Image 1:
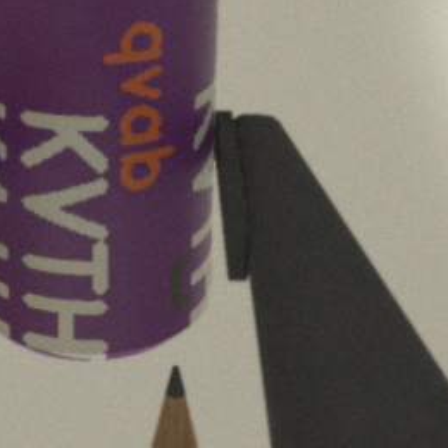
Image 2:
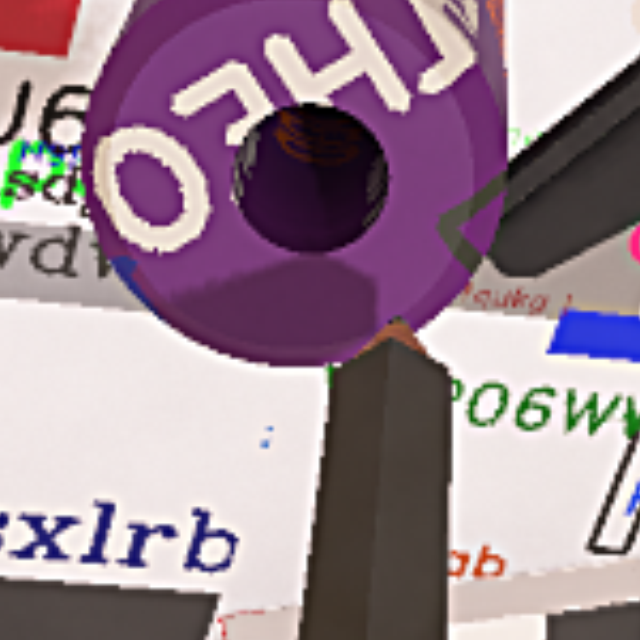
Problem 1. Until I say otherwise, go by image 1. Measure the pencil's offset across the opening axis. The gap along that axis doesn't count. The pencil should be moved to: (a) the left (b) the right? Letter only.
a
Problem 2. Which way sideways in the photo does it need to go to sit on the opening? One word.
left
